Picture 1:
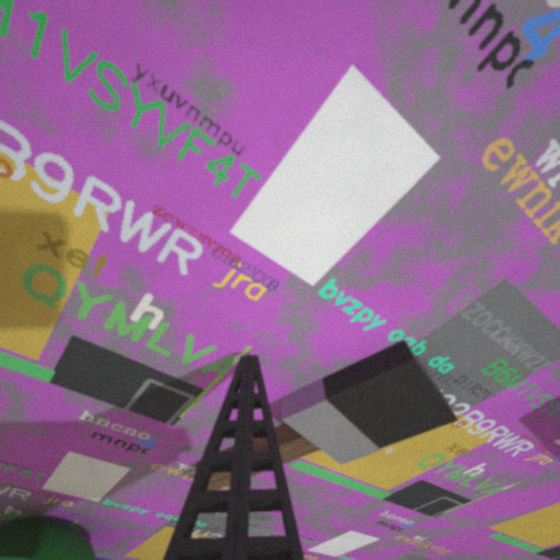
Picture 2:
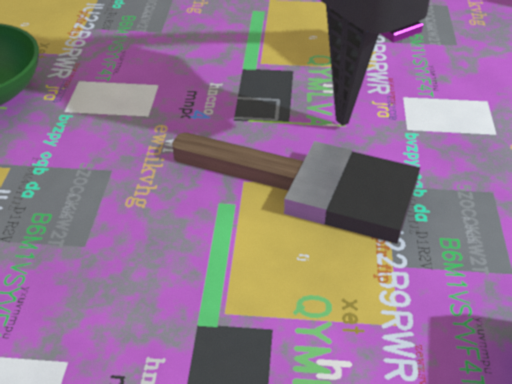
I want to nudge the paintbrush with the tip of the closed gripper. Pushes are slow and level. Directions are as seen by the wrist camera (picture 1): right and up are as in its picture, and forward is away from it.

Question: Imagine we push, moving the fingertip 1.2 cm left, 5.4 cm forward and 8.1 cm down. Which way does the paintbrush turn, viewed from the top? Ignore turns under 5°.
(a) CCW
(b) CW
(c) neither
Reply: a
